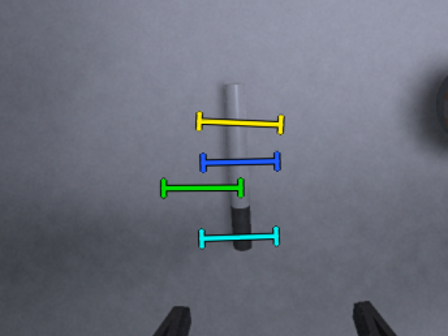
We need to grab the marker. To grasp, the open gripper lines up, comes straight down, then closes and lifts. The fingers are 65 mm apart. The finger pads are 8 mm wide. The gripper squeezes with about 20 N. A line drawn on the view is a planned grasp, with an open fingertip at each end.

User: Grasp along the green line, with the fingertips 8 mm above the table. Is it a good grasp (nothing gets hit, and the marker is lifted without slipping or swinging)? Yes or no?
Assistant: No
